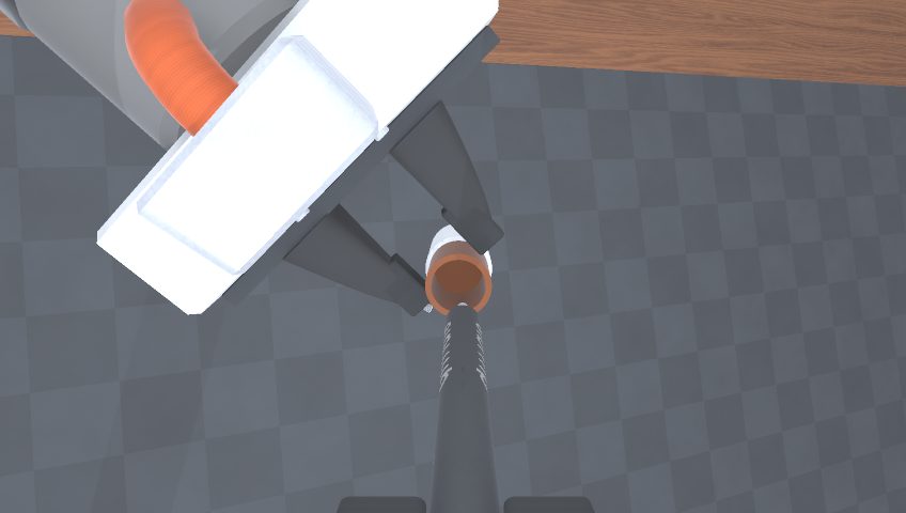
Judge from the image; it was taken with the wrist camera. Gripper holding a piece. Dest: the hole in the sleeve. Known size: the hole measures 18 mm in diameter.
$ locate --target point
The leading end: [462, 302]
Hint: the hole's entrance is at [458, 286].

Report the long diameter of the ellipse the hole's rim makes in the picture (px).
55

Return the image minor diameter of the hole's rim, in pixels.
52

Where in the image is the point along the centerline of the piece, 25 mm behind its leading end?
[462, 333]

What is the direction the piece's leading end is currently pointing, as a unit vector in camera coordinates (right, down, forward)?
[0.02, -0.24, 0.97]

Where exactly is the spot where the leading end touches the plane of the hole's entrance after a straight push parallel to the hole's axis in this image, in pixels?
[462, 301]

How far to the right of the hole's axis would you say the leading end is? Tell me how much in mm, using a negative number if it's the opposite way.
1.4

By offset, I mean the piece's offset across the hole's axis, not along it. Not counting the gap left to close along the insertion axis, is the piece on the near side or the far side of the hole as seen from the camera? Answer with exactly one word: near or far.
far
